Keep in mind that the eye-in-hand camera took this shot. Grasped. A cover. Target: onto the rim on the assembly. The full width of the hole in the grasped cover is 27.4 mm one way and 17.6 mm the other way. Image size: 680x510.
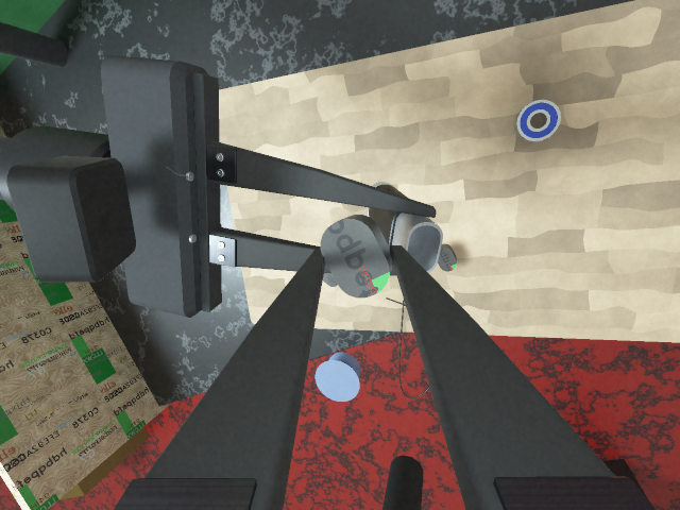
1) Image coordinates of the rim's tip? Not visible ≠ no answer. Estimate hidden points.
(423, 249)
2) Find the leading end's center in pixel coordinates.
(362, 249)
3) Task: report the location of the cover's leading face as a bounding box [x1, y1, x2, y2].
[333, 214, 393, 283]
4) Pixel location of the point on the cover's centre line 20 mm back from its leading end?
(355, 258)
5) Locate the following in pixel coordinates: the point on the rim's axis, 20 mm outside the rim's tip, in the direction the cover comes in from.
(437, 266)
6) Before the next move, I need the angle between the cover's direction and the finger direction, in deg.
14.3 degrees
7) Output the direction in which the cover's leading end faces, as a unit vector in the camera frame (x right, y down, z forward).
[0.22, -0.19, 0.96]
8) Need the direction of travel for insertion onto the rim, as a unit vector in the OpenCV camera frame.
[-0.08, -0.36, 0.93]
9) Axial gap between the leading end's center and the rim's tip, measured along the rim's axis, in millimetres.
6 mm
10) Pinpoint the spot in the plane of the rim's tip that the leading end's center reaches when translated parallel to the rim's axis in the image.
(360, 244)
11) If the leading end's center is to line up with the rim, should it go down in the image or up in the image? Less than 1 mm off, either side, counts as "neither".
Down
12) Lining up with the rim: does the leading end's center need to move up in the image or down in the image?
Down
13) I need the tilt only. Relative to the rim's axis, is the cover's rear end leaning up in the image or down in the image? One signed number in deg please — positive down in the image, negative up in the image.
-9.6
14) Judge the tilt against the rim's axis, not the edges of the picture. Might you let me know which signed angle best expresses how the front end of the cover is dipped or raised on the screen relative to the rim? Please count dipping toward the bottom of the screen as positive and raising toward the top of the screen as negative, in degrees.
+9.6°
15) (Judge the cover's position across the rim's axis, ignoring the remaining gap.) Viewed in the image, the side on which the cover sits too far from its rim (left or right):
Left
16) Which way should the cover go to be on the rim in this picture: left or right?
right
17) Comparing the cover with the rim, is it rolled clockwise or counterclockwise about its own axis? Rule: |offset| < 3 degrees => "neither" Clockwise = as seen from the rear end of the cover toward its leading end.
Counterclockwise
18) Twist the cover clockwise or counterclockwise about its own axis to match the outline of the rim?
Clockwise
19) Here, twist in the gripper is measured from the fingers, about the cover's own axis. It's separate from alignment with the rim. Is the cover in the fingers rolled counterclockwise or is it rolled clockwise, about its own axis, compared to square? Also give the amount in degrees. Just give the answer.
Counterclockwise, 26.4 degrees
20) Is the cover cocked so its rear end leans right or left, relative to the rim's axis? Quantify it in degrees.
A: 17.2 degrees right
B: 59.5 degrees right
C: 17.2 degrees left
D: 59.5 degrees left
C
